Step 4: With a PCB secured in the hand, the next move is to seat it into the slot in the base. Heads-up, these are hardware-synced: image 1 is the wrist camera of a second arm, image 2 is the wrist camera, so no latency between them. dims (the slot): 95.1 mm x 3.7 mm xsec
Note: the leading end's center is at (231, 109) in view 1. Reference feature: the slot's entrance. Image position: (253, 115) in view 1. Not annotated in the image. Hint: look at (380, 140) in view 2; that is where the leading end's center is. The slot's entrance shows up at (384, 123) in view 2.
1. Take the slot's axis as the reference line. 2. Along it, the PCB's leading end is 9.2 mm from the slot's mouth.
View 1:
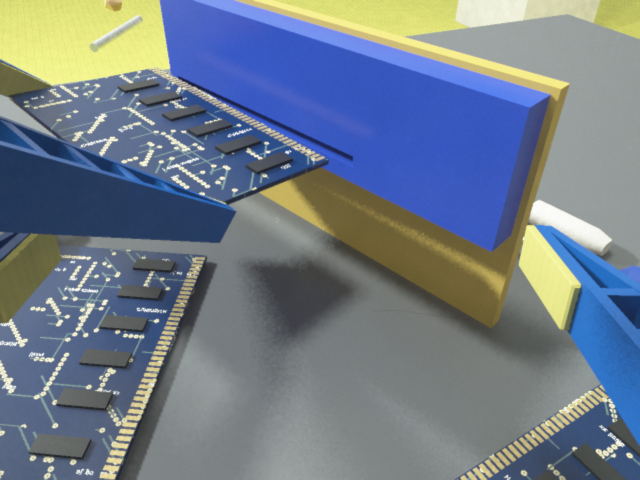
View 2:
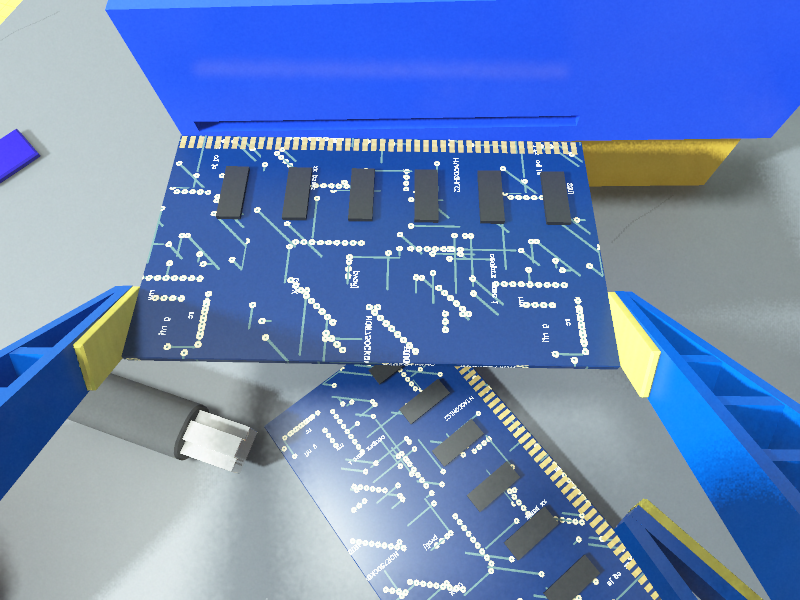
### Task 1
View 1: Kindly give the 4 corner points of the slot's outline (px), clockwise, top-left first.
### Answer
(178, 75), (352, 156), (351, 166), (179, 84)
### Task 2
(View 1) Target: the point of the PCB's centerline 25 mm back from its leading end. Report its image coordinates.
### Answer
(169, 126)
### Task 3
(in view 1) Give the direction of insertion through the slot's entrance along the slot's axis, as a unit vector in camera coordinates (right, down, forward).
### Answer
[0.70, -0.42, 0.57]
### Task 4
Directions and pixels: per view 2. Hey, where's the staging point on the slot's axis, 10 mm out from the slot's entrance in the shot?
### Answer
(383, 156)
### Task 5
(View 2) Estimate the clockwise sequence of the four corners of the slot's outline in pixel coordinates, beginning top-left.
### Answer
(195, 121), (578, 115), (574, 126), (200, 131)
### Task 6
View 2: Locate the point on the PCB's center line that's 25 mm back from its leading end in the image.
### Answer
(376, 229)
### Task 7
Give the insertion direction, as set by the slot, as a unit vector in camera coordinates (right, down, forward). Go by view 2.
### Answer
[0.01, -0.92, 0.38]
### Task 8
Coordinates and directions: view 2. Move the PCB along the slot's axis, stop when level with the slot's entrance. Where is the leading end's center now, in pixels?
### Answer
(381, 109)
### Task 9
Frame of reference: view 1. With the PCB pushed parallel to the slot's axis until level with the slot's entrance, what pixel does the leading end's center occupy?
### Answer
(252, 101)
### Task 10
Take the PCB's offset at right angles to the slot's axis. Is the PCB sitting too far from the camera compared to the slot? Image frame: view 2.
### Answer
No
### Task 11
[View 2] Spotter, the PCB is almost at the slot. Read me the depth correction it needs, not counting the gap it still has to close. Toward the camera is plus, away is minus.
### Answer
-5.1 mm
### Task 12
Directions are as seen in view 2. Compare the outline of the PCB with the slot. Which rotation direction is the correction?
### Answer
Counterclockwise
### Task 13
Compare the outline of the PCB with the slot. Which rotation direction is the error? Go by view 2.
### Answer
Clockwise
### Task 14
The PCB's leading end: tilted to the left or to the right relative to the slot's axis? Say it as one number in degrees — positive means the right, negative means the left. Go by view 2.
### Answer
0
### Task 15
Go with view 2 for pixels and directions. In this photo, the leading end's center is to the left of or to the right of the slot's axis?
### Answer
Left
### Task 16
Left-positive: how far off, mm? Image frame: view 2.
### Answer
0.8 mm
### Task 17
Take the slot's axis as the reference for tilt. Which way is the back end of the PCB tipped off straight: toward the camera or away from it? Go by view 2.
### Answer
The back end is tipped toward the camera.
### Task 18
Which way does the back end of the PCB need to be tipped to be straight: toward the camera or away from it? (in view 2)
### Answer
The back end needs to be tipped away from the camera.
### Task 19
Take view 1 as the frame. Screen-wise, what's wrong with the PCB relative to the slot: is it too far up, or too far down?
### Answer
It's too far up on the screen.
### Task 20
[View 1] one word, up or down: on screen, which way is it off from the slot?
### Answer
up
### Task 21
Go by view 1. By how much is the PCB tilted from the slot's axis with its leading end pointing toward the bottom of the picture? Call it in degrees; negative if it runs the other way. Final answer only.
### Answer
4
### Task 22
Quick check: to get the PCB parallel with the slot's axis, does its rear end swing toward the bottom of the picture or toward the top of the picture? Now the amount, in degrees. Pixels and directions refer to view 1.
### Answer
Down, 4°
